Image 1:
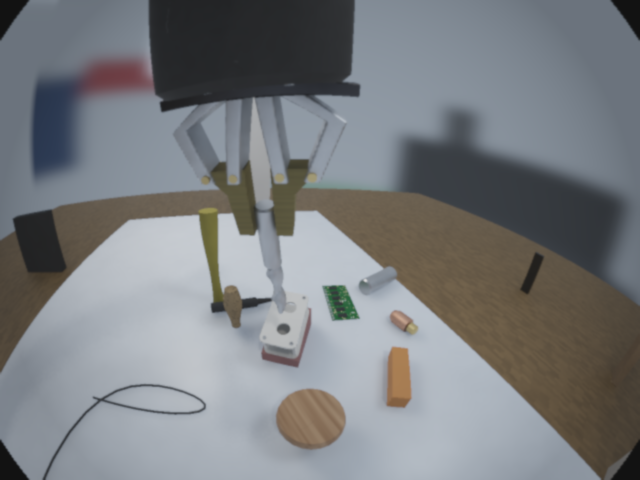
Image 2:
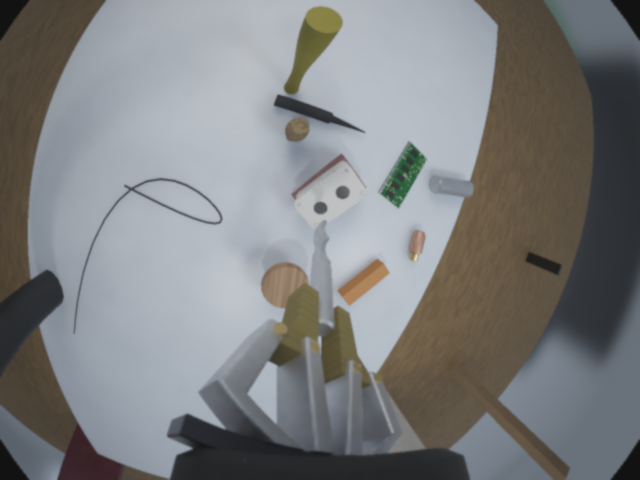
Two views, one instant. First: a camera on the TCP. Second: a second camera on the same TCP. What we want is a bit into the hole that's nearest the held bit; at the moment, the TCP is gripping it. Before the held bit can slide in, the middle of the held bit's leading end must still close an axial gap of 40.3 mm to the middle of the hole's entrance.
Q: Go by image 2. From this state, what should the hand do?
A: Tilt the bit's rear end 2° toward the viewer, pivoting on its leading end. Shift the bit 1.1 mm to the left and 1.1 mm toward the viewer. Then guide it straight in.
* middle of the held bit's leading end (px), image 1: [280, 308]
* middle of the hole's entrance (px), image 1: [283, 328]
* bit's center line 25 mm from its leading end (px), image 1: [277, 292]
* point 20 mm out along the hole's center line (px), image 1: [281, 319]
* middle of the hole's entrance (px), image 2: [320, 208]
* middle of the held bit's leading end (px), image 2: [321, 225]
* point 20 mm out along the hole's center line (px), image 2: [320, 215]
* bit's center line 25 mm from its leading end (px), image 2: [321, 240]
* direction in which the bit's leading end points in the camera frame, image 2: [0.01, -0.49, 0.87]
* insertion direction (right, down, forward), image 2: [0.00, -0.46, 0.89]
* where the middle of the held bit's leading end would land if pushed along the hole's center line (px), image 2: [321, 209]
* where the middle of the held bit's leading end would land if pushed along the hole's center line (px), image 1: [284, 328]
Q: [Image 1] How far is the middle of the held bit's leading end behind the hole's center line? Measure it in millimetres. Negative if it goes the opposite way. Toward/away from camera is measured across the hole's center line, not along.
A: -0.5
